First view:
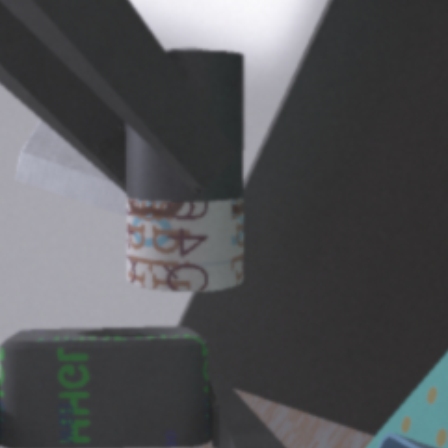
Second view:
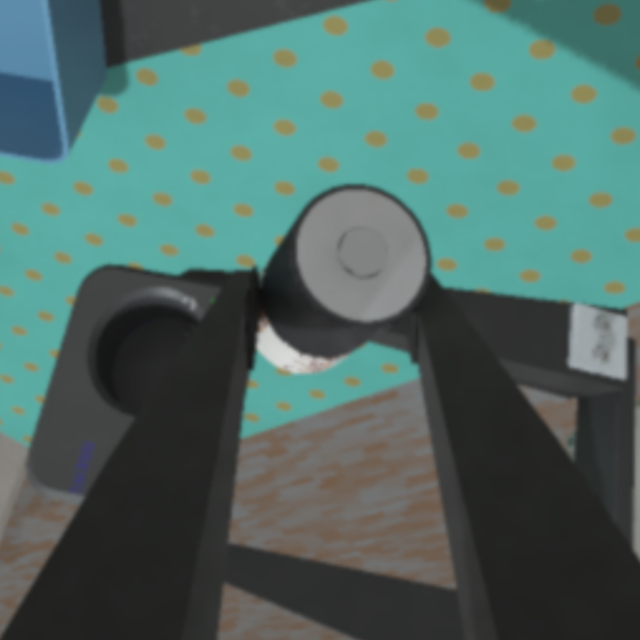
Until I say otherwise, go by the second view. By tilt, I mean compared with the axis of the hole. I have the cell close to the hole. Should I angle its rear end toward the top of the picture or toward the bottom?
Top
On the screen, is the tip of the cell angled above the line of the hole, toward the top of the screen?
Yes
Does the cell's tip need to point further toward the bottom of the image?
Yes
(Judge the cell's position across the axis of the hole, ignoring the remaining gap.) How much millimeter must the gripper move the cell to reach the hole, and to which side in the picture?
35.4 mm to the left
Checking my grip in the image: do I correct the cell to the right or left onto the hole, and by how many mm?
Left, 35.4 mm
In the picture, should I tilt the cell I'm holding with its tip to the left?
No
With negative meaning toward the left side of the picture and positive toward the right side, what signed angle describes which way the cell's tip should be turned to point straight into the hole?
+12°
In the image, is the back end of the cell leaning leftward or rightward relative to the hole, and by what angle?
Rightward, 12°
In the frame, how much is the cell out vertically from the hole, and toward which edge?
5.3 mm, toward the top edge
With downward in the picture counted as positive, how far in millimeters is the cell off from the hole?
-5.3 mm
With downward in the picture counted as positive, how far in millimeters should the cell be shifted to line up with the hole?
+5.3 mm
